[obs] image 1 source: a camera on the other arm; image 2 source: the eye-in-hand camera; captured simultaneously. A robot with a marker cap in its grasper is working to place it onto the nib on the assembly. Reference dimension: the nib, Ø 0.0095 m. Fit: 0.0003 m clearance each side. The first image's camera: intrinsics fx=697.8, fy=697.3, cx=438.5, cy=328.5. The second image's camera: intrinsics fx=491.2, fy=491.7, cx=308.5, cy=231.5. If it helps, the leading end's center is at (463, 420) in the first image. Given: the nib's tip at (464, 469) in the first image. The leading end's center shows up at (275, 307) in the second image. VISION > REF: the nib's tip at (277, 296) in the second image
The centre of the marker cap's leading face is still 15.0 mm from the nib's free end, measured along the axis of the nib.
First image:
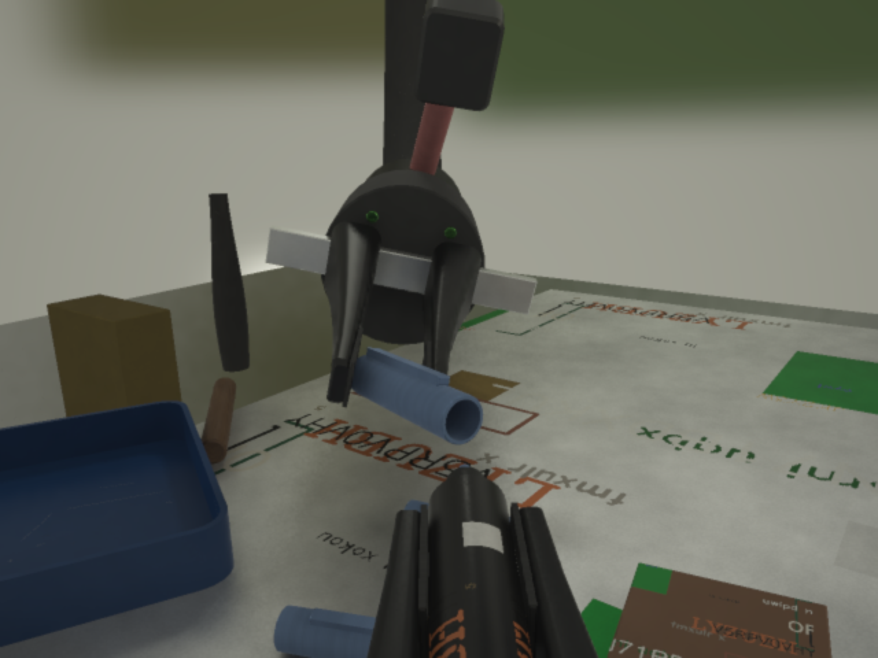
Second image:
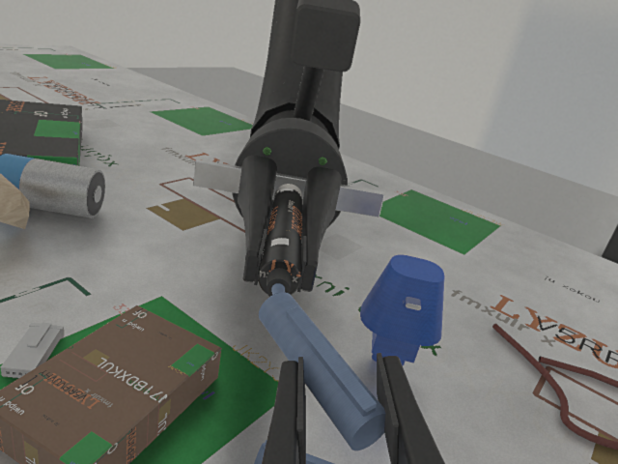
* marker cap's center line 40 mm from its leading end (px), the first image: (382, 382)
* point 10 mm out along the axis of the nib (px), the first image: (462, 446)
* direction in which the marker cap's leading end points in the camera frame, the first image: [0.55, 0.16, -0.82]
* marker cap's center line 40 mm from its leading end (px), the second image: (348, 403)
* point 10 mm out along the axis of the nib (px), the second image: (275, 311)
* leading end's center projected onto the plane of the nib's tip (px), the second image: (278, 286)
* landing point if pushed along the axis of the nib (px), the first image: (466, 453)

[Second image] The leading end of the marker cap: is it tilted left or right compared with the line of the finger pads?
left

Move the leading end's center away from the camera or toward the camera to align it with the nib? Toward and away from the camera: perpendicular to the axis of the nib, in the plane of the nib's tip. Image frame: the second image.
away

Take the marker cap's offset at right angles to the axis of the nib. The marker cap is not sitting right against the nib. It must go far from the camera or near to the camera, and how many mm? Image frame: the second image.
Far from the camera, by 4 mm.

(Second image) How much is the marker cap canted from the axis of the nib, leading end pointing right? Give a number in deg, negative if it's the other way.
-32

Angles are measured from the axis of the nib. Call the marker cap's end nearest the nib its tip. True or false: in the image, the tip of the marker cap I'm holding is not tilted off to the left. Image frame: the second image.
False

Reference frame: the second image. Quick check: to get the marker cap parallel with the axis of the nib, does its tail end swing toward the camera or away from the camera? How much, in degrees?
toward, 11°

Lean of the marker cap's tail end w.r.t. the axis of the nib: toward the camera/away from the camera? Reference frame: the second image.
away

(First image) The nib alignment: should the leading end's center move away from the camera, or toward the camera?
away
